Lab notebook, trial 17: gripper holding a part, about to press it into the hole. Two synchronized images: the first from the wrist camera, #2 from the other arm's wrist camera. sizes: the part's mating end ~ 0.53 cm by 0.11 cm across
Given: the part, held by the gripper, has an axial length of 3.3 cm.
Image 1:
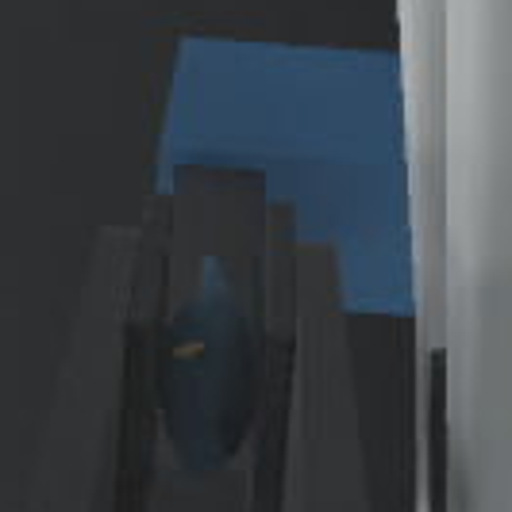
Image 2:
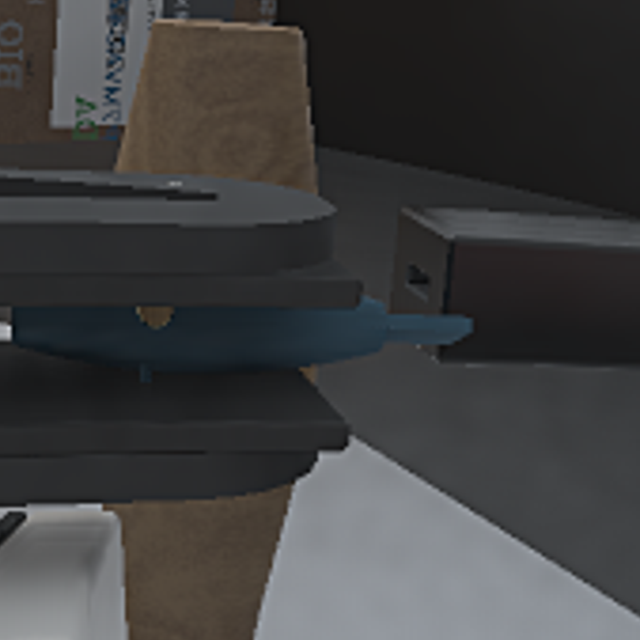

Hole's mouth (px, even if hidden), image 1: [196, 402]
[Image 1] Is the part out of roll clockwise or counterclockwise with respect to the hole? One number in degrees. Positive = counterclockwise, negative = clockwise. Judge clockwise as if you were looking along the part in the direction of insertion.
25
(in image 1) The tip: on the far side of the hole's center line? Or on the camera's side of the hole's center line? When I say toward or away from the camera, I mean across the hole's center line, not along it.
Camera's side
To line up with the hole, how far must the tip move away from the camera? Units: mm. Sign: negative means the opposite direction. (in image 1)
12.1
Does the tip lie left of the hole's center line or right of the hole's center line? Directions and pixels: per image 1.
Right
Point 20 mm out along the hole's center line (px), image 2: [171, 274]
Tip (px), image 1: [219, 281]
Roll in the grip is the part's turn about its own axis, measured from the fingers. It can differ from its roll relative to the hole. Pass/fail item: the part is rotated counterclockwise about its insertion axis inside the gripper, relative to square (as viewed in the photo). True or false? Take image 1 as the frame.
True
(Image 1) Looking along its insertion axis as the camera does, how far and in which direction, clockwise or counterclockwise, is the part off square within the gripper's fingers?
It's 25° counterclockwise off square in the fingers.
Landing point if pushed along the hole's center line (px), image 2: [462, 331]
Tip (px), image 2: [460, 331]
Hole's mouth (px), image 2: [417, 281]
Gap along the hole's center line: 0.2 mm
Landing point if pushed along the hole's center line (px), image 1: [219, 281]
